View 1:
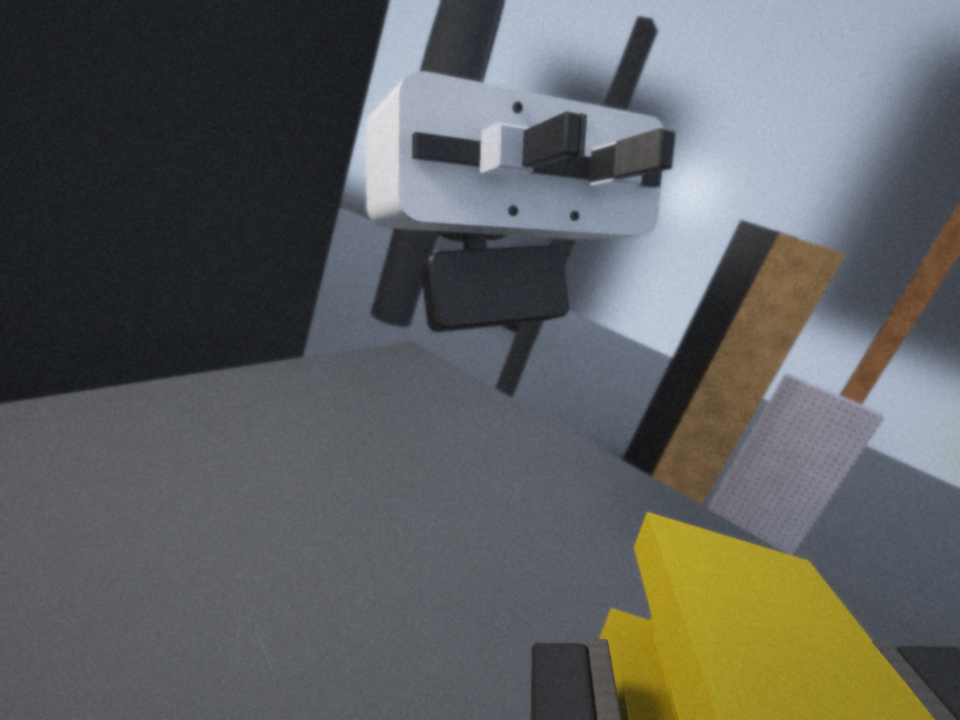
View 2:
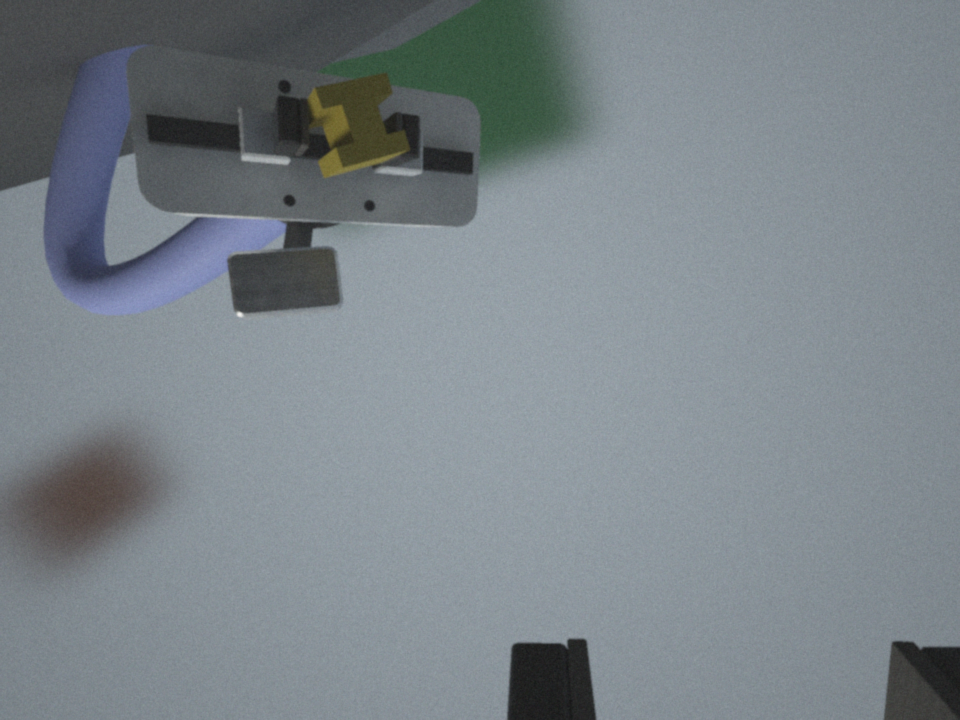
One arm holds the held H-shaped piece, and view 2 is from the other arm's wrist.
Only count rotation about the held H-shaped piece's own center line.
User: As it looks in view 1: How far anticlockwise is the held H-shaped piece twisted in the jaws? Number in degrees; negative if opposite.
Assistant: -20

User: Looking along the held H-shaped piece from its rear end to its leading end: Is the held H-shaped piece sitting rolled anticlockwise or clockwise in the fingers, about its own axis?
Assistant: clockwise
